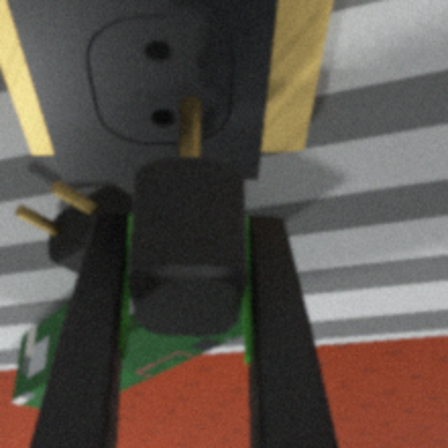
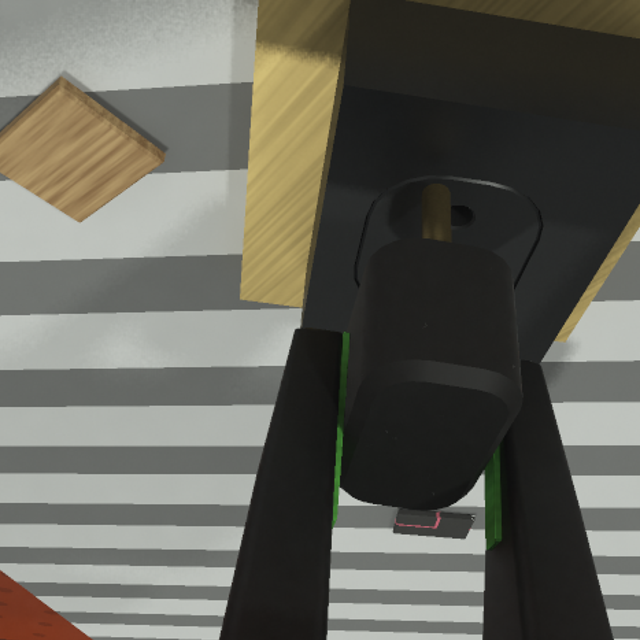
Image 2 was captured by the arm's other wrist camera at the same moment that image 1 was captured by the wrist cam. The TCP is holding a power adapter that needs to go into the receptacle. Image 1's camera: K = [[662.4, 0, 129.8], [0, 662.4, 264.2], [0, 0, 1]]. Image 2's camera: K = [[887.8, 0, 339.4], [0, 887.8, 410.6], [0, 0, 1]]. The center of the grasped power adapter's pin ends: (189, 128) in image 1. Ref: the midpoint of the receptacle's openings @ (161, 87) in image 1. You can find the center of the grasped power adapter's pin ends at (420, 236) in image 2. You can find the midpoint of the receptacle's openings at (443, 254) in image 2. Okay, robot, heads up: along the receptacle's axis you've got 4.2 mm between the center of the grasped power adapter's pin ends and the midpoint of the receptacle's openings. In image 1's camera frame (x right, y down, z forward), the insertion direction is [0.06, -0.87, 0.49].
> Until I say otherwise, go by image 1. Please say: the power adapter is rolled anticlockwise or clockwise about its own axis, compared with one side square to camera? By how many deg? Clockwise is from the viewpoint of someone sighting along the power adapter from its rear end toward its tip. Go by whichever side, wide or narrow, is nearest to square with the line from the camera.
0 degrees
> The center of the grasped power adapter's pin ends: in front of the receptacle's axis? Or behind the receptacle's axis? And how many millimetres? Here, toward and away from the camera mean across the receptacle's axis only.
behind, 8 mm
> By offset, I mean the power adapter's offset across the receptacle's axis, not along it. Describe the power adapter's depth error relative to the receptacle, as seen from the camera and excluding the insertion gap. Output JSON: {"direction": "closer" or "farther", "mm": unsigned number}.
{"direction": "farther", "mm": 8}
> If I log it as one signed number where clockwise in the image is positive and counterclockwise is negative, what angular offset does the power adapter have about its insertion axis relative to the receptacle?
2°
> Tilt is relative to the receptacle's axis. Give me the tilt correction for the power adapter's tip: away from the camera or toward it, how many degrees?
Away from the camera, 6°
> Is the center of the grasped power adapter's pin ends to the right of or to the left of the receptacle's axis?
right
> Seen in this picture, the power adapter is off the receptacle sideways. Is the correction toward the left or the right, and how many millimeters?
Toward the left, 6 mm
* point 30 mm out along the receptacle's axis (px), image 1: (154, 205)
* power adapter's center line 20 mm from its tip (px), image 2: (420, 330)
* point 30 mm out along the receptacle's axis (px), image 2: (442, 403)
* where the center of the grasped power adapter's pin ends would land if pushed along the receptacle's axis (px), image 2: (420, 217)
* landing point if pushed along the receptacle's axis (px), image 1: (190, 114)
